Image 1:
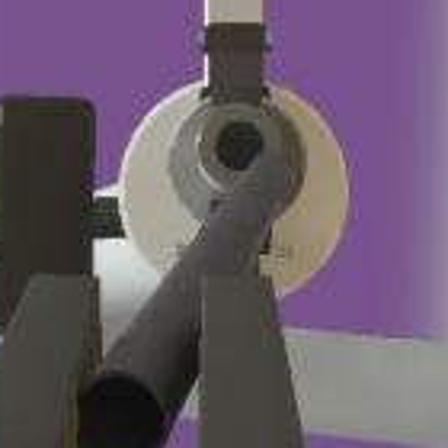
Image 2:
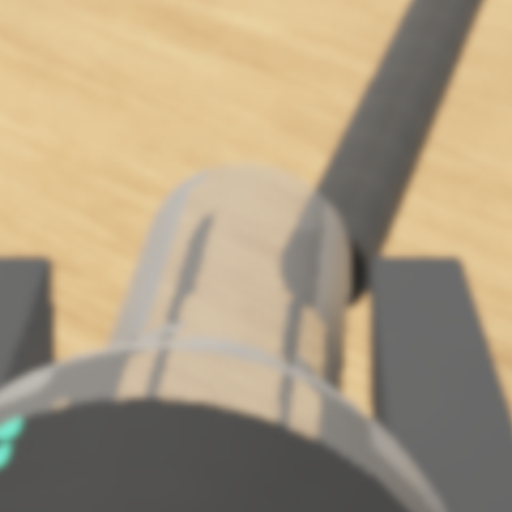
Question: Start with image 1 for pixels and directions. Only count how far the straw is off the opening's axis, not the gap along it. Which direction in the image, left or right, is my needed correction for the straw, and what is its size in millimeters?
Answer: Left, 5.7 mm

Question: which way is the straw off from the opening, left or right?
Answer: right

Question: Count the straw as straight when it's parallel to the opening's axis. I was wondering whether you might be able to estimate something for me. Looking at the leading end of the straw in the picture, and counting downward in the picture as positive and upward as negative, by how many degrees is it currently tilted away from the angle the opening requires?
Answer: -10°

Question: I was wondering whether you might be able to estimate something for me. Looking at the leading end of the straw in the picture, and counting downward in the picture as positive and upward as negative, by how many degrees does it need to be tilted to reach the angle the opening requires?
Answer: +10°

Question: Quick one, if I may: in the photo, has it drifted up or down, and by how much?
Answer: Down, 5.6 mm

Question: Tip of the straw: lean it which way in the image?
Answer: Left
